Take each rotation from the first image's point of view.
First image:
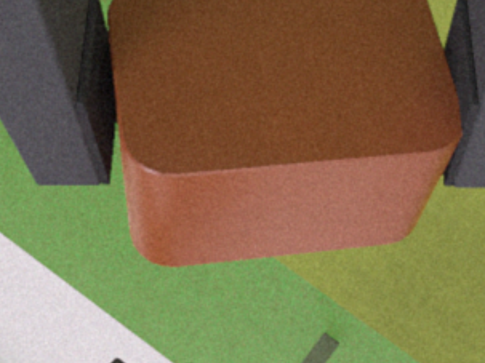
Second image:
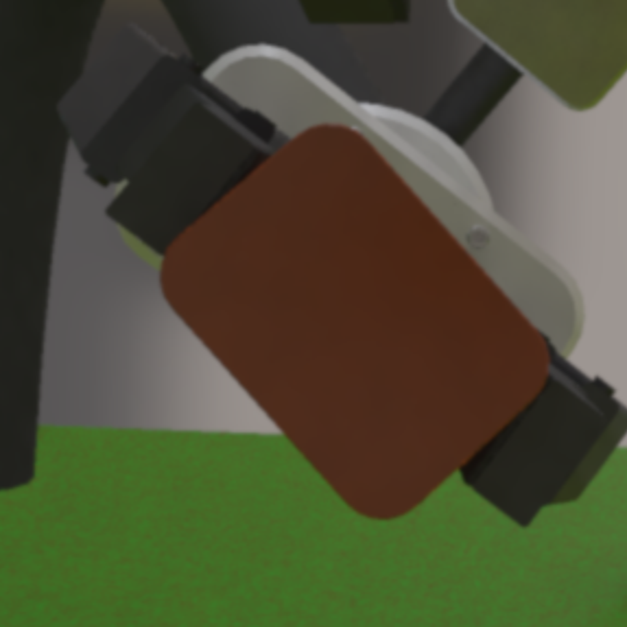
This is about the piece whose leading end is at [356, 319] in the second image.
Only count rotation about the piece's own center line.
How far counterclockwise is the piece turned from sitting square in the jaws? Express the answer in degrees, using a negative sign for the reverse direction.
10
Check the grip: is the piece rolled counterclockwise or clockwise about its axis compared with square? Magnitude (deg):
10 degrees counterclockwise
